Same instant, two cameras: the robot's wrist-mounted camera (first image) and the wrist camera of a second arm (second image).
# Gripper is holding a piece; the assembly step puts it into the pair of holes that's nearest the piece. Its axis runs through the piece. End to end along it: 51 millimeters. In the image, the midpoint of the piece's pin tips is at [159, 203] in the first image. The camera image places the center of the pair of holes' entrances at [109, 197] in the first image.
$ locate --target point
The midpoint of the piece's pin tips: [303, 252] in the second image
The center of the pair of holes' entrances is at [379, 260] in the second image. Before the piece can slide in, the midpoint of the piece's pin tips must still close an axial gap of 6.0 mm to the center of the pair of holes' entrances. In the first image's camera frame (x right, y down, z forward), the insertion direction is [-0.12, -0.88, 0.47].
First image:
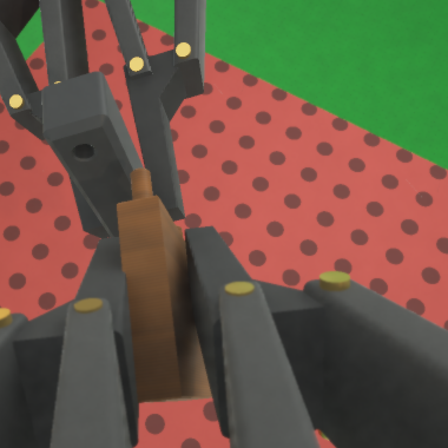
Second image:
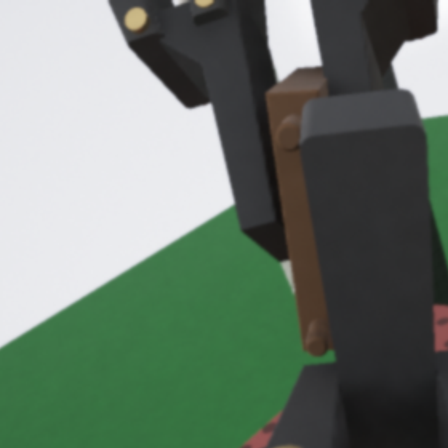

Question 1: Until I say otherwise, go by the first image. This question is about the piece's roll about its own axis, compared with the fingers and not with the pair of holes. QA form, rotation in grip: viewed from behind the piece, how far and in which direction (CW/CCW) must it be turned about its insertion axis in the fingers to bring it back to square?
11° CW
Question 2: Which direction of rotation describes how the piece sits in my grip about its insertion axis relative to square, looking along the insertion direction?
Counterclockwise
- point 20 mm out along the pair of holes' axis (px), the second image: [373, 207]
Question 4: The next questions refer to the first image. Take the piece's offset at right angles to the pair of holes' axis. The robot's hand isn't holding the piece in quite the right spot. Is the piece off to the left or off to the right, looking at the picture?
It's off to the right.
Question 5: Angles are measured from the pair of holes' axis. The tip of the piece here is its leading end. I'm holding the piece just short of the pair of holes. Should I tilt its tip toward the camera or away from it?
Away from the camera.
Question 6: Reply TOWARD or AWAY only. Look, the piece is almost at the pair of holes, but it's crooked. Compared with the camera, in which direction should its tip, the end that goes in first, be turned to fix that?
AWAY
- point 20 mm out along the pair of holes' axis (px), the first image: [116, 260]
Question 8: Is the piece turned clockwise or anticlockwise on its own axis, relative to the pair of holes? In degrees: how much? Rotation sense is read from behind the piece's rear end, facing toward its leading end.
1 degree anticlockwise
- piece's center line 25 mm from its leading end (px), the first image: [170, 294]
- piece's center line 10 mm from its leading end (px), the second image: [310, 234]
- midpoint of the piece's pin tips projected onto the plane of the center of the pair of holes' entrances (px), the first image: [156, 185]
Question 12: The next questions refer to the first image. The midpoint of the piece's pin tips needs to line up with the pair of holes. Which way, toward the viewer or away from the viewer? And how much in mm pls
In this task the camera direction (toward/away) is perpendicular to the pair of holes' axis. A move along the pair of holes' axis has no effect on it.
2.3 mm away
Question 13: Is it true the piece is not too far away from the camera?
Yes
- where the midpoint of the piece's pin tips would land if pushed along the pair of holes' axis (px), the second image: [302, 270]
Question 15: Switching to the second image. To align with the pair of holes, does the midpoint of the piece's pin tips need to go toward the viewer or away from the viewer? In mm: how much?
1.6 mm toward
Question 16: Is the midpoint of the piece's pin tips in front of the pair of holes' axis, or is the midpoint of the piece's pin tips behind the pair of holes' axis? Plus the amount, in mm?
1.6 mm behind
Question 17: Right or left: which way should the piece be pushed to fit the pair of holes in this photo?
It should be pushed to the right.
